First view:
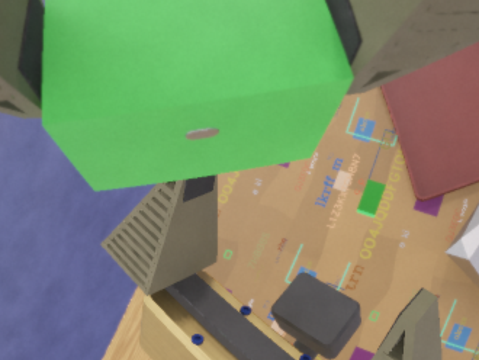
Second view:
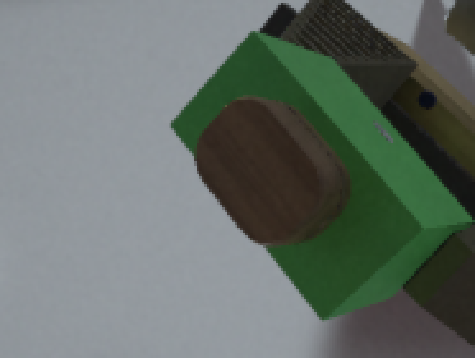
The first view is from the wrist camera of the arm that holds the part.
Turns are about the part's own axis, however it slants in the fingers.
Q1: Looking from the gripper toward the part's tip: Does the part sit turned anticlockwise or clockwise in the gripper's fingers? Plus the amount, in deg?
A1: Anticlockwise, 5 degrees
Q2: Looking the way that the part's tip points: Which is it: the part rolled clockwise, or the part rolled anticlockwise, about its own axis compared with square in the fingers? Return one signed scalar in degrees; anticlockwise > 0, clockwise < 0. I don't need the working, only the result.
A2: 5
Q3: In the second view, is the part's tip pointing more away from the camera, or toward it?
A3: Toward
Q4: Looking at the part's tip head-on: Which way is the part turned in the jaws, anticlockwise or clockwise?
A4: Clockwise
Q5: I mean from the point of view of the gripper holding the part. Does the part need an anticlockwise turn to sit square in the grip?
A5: No
